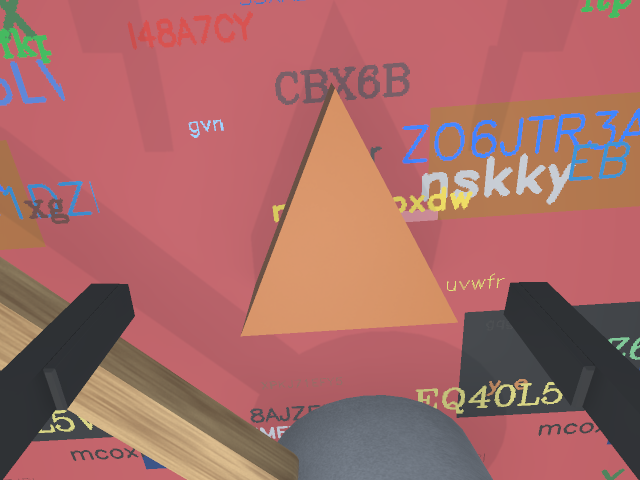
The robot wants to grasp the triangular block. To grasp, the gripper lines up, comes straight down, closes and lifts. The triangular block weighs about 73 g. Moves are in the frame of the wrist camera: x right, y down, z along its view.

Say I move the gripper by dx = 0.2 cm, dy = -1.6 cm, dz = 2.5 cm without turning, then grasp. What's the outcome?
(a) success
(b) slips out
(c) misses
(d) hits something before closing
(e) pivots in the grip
a

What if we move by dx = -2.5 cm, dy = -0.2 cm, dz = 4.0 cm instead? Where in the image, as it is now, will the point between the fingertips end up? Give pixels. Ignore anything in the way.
[248, 276]

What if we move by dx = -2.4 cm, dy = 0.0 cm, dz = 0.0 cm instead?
[226, 298]

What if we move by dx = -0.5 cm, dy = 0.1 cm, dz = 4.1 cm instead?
[306, 285]
